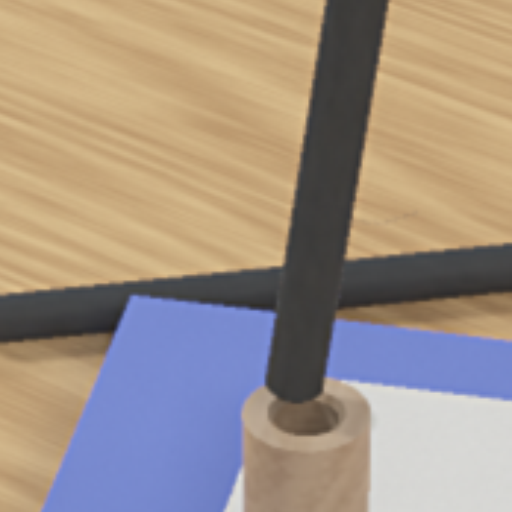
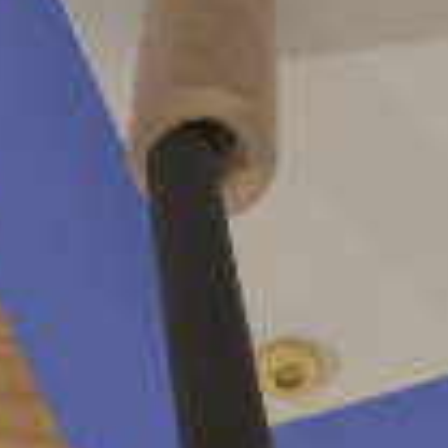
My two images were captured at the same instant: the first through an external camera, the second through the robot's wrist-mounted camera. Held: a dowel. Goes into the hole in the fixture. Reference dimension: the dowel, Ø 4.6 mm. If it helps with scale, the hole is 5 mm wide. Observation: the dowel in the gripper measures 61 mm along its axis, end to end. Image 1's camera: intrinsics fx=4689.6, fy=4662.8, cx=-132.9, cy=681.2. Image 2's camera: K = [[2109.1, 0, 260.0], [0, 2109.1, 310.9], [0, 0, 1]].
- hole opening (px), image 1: (306, 413)
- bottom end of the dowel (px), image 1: (293, 389)
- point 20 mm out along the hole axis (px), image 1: (308, 196)
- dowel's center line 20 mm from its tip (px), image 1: (329, 169)
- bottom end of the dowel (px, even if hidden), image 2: (179, 161)
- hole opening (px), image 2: (202, 156)
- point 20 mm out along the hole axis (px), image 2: (194, 320)
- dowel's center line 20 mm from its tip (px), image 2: (201, 299)
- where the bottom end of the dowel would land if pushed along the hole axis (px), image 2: (179, 150)
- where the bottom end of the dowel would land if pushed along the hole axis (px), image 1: (293, 404)
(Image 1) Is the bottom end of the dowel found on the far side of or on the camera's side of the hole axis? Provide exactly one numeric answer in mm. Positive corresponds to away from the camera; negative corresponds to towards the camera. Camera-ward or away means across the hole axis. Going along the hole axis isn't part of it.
1
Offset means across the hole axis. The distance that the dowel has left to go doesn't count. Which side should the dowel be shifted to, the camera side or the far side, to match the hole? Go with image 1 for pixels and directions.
The camera side, 1 mm.
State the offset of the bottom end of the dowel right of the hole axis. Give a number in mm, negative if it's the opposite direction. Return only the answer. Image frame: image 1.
-1
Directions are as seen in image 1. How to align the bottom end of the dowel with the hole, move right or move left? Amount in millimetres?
1 mm right
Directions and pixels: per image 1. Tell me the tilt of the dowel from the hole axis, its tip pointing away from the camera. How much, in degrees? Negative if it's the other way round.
-1
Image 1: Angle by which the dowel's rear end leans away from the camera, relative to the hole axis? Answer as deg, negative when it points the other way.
1
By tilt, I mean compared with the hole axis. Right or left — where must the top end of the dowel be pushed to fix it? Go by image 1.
It must be pushed to the left.
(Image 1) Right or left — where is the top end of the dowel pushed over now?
It is pushed over to the right.
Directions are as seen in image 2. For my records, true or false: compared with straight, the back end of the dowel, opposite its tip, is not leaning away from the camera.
True
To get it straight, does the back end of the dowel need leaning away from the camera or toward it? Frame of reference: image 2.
Away from the camera
